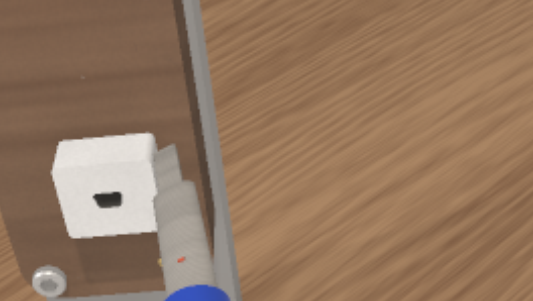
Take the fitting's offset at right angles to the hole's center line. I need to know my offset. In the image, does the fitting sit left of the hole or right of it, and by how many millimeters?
Right of it, 8.8 mm

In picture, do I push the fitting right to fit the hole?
No

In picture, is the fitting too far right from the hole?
Yes

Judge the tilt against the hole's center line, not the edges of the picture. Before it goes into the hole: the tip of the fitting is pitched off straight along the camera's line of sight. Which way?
Toward the lens

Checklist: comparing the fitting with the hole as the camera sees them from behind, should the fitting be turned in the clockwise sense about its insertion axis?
Yes

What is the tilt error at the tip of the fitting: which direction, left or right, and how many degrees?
Left, 10°

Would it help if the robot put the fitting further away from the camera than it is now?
Yes
